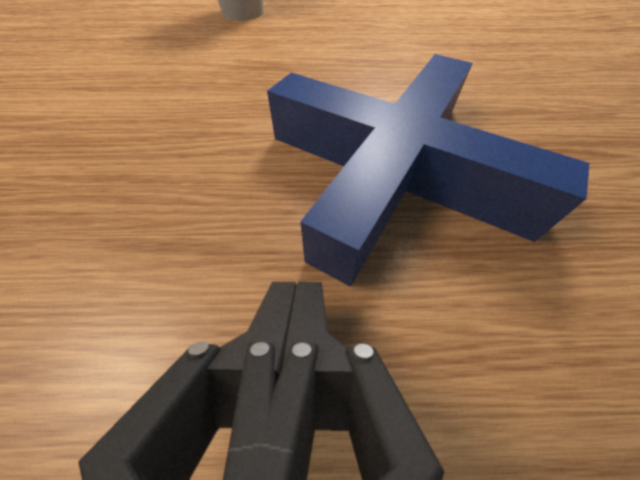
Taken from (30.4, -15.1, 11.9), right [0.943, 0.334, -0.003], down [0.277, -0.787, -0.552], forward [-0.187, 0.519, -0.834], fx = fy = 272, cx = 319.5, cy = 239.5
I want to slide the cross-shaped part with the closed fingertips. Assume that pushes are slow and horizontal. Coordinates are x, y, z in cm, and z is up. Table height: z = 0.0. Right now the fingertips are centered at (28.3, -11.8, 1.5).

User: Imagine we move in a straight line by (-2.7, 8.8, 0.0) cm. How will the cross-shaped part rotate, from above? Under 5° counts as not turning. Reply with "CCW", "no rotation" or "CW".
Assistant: CW

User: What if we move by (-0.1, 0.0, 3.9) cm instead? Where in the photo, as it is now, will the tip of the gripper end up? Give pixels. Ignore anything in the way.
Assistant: (282, 252)

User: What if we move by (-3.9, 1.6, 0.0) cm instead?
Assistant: (231, 244)
